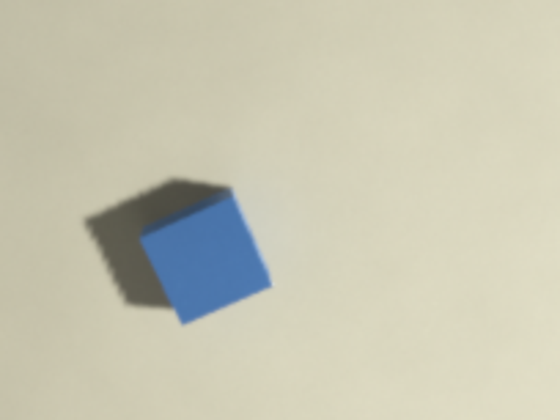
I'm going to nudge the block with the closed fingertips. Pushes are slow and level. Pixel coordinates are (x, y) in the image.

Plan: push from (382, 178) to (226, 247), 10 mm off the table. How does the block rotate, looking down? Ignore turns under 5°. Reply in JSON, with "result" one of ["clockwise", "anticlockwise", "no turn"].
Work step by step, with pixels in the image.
In the image, it goes mostly left.
The center of mass is at (207, 256).
The push's line passes through the center of mass.
Pushing left, through the center of mass, slides it with almost no turn.
Answer: {"result": "no turn"}
